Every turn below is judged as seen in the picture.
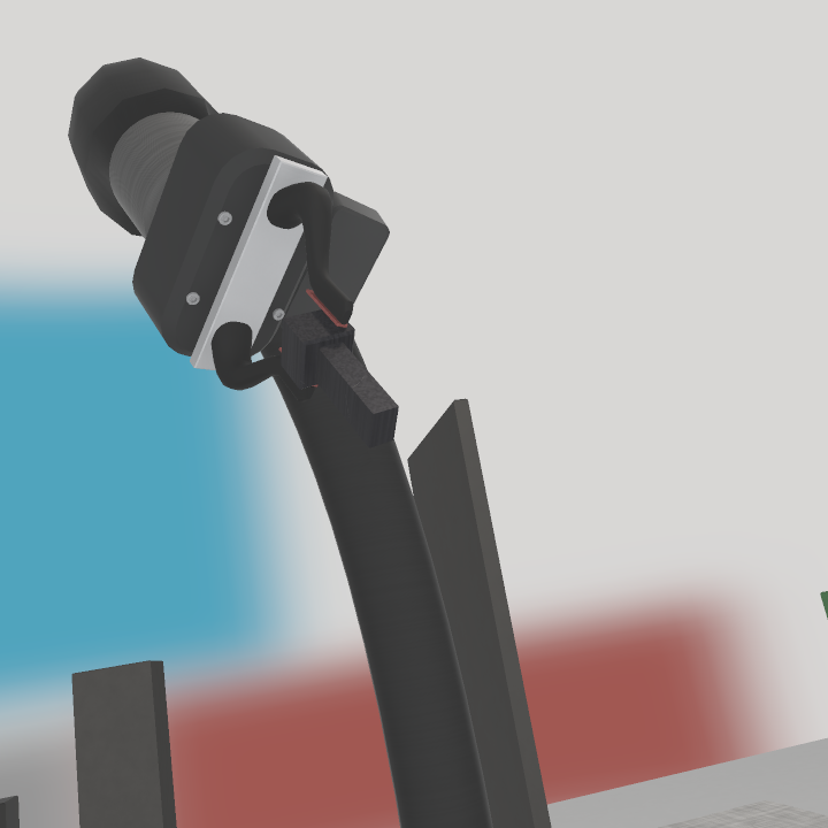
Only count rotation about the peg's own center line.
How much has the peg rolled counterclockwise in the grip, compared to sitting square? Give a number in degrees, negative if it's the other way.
24
